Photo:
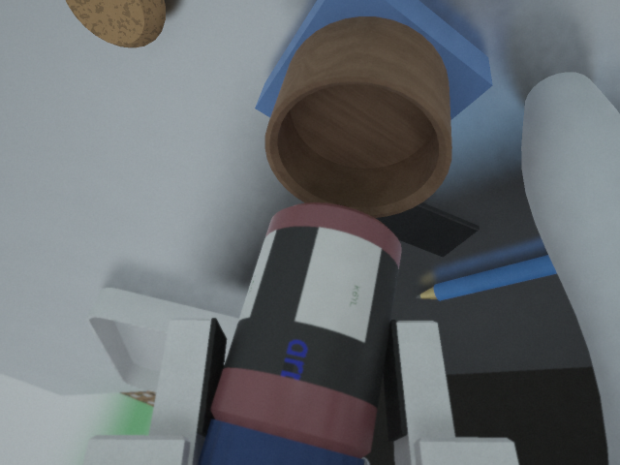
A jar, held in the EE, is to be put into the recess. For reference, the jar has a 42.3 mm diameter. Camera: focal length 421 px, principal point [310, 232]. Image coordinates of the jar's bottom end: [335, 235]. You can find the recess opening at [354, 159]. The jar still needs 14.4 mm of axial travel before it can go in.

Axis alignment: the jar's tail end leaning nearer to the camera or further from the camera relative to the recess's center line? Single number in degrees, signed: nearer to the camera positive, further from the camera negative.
-10

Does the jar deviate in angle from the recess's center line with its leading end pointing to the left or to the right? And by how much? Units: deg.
Right, 4°

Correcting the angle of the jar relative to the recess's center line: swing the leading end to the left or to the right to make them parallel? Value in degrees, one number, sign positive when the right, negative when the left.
-4

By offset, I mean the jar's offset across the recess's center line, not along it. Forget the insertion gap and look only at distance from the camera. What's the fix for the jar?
Move it toward the camera.

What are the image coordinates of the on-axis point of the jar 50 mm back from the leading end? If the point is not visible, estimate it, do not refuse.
[297, 398]

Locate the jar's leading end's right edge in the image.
[394, 248]

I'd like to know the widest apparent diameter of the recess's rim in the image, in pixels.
163 px

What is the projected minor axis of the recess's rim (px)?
122 px

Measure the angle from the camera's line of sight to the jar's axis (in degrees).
63°

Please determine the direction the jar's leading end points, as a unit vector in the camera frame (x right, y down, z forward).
[0.23, -0.87, 0.44]

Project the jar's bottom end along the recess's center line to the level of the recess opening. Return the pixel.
[341, 202]

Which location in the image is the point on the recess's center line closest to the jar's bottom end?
[349, 194]

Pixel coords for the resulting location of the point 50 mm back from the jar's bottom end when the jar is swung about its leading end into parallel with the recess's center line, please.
[309, 394]
